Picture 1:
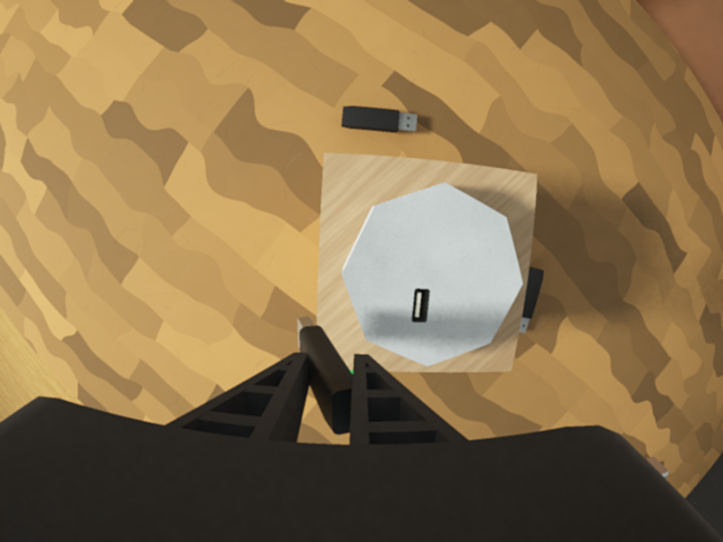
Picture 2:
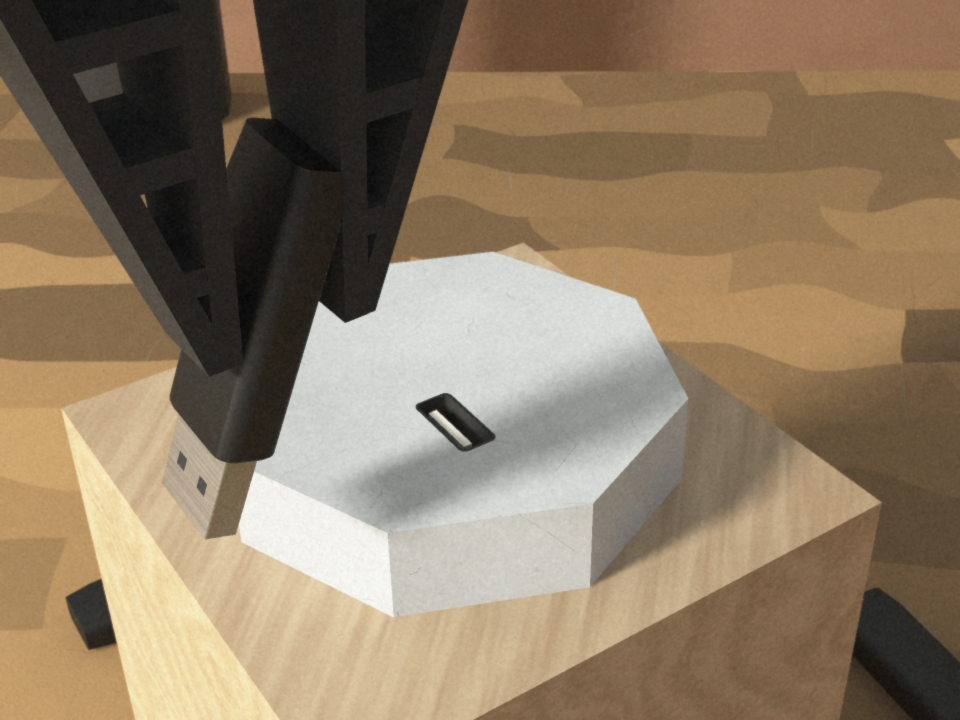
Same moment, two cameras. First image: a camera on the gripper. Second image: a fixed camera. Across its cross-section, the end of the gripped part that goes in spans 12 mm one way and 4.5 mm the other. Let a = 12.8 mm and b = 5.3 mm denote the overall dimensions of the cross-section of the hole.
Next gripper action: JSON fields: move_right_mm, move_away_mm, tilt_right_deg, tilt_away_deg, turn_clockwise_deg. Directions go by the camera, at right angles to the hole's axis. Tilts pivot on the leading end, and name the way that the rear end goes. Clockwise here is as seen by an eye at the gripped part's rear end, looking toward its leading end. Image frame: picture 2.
{"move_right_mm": 35.1, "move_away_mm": 26.6, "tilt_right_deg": -20, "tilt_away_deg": -6, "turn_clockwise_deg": 3}
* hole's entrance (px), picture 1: [420, 305]
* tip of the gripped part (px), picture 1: [304, 332]
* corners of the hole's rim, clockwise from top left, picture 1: [415, 289], [429, 290], [425, 321], [412, 321]
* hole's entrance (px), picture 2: [454, 421]
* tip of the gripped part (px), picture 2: [198, 509]
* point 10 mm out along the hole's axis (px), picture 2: [453, 365]
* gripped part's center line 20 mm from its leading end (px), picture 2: [235, 371]
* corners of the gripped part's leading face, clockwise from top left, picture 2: [160, 483], [192, 479], [236, 536], [204, 541]
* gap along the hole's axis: 11.2 mm
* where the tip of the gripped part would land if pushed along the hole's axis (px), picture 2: [209, 575]
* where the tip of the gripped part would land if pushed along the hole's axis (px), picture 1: [308, 322]

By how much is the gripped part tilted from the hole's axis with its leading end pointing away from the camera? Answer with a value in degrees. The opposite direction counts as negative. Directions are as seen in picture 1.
-5

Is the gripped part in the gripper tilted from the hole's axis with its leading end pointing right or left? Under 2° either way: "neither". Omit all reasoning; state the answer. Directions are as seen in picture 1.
left

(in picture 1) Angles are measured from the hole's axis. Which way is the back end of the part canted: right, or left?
It's canted right.

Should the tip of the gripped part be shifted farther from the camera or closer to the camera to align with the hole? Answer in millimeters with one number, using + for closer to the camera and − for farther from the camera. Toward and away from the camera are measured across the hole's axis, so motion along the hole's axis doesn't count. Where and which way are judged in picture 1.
4.9

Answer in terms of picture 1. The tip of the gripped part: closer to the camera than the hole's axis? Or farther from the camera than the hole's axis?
farther
